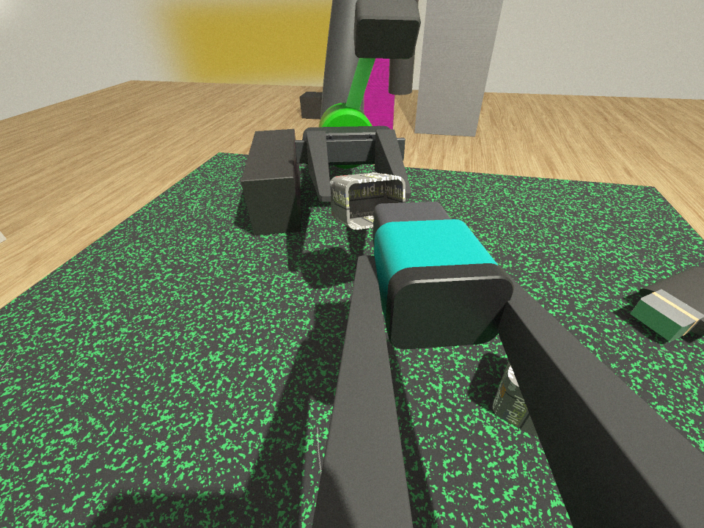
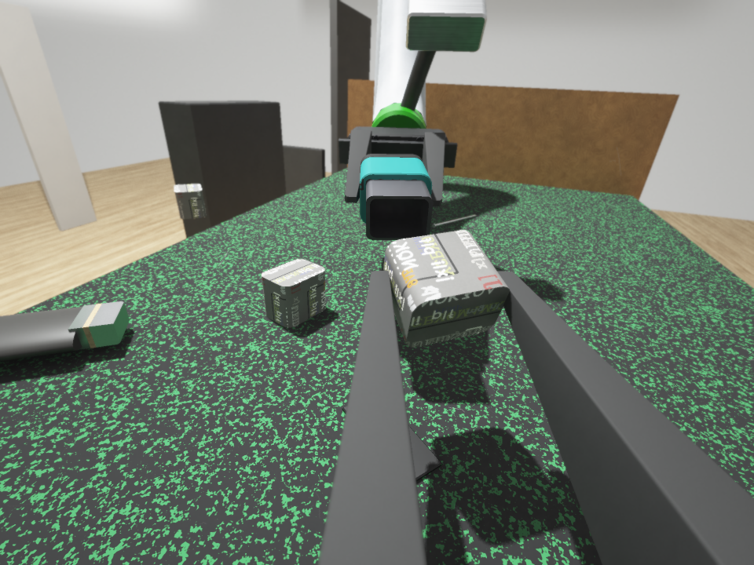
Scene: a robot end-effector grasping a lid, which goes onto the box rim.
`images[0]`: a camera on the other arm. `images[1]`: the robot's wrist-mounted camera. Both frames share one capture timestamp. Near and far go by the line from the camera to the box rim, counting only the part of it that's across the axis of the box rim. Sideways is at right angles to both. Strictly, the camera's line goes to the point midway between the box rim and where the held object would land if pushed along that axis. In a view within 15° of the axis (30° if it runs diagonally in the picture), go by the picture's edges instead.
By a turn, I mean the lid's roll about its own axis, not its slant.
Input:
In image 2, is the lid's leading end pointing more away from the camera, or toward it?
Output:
away
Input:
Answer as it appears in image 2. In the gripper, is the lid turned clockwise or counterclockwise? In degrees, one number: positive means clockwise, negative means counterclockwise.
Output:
2
